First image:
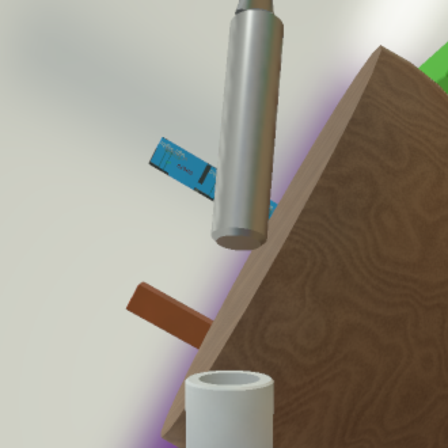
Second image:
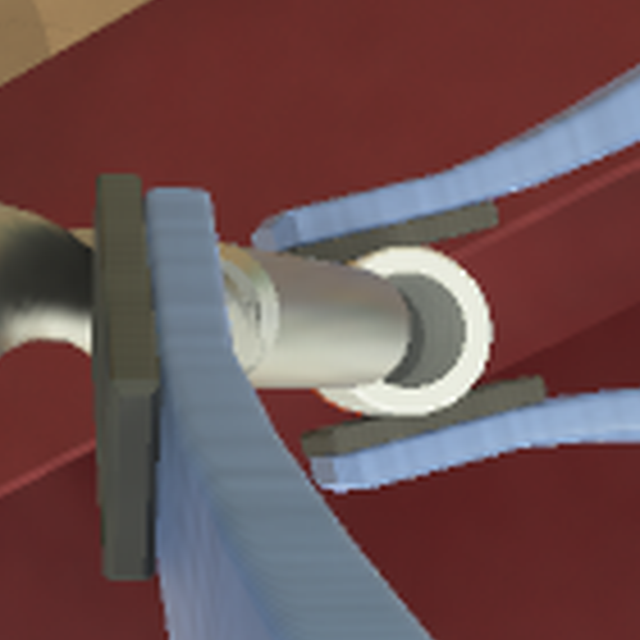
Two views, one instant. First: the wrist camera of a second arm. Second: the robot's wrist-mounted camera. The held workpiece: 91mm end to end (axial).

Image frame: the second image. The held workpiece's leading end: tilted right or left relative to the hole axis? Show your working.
Leading end at [353, 327]
50 mm back along its center line: [162, 310]
If it were straight, that would be at [464, 304]
The difference has a component of 294.9 px left
At about 15.99 px/mm, that's 294.9 / 15.99 = 18.4 mm
Its tail end leans asin(18.4 / 50) = 22° that way, so its leading end points right
Answer: Right
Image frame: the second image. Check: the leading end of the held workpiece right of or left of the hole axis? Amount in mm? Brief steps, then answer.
Leading end at [353, 327], hole at [408, 329]
Gap along the axis ≈ 22.0 mm
Pushed straight in, it lands at [320, 333]
Its miss has a component of 88.6 px left
Scale that way ≈ 11.22 px/mm
Offset = 88.6 / 11.22 = 7.9 mm
Answer: Left, 7.9 mm
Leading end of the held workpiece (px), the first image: [238, 243]
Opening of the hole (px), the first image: [229, 378]
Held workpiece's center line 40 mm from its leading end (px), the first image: [257, 26]
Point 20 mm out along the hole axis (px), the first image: [229, 257]
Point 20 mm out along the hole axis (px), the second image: [447, 323]
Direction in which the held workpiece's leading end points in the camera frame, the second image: [0.35, 0.16, 0.92]
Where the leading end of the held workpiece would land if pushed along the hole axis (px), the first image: [238, 369]
